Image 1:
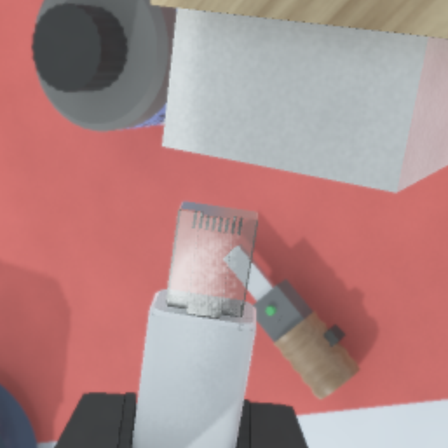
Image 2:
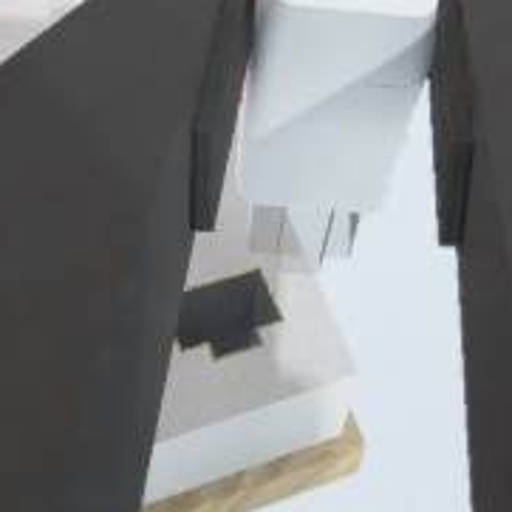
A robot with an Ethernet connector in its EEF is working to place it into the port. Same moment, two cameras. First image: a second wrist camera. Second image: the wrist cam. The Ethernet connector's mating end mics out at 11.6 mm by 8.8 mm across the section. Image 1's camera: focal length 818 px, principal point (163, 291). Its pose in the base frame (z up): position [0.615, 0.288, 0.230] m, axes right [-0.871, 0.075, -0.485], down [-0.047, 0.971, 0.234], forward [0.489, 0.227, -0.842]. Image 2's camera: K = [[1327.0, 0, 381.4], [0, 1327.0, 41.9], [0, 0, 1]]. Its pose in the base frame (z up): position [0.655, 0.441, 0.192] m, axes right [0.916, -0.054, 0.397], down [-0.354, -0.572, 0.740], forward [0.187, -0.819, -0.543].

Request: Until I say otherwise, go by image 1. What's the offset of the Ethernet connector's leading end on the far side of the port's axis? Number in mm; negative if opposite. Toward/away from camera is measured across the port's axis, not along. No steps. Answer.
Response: 4.8

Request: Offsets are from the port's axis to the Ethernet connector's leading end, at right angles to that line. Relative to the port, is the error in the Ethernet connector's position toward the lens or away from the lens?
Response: Away from the lens

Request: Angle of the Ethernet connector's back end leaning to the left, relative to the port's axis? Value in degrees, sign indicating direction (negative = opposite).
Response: 0.8

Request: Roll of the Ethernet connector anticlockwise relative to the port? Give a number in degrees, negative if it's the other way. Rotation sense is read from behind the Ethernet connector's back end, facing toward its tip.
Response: -23.2

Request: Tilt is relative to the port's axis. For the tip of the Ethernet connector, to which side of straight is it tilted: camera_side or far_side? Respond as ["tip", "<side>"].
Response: ["tip", "far_side"]

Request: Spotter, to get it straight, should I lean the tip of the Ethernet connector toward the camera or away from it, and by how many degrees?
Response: Toward the camera, 1.9°

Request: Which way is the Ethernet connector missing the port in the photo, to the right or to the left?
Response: It's missing it to the left.
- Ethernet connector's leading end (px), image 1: (219, 210)
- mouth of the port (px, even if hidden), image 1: (285, 153)
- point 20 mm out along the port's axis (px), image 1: (263, 290)
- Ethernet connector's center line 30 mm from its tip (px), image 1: (191, 395)
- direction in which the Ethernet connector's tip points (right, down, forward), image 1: [0.13, -0.95, -0.29]
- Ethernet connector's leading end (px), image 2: (298, 231)
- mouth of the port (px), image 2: (221, 308)
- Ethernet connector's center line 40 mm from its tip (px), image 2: (344, 14)
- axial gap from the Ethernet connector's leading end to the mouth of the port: 10.2 mm
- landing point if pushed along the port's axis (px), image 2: (290, 275)
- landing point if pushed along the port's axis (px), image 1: (228, 140)

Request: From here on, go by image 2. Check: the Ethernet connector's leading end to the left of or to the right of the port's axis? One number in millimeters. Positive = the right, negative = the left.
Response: 7.6
